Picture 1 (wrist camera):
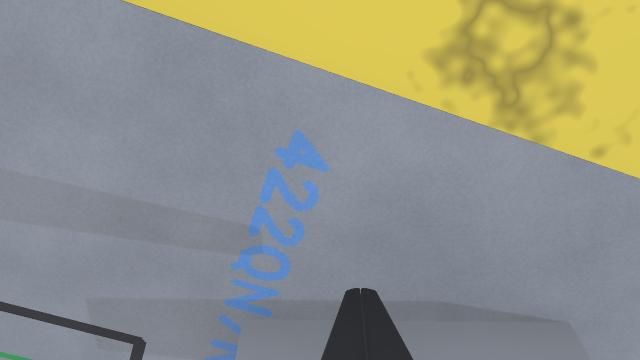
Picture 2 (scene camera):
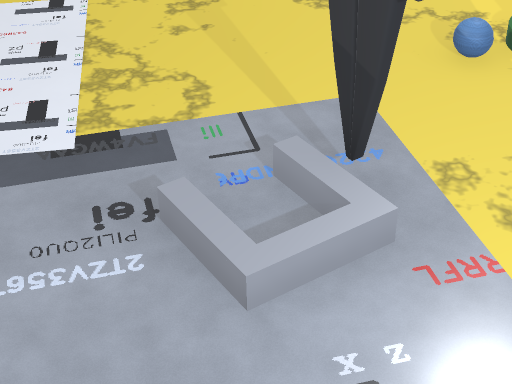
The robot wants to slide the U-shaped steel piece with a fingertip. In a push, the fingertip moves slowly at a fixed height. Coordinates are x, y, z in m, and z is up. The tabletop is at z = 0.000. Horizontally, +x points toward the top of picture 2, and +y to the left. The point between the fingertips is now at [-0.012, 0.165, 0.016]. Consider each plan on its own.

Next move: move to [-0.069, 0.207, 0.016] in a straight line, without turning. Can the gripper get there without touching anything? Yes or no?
No

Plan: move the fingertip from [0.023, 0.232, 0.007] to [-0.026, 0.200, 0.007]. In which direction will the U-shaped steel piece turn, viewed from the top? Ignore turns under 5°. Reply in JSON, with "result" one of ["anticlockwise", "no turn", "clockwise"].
{"result": "clockwise"}

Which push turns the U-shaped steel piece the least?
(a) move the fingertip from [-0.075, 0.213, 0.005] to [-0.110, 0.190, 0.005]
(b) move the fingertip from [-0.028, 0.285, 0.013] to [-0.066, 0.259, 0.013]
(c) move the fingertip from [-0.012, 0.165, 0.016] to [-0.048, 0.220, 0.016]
(a)

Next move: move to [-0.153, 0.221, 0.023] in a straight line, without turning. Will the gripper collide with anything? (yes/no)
yes
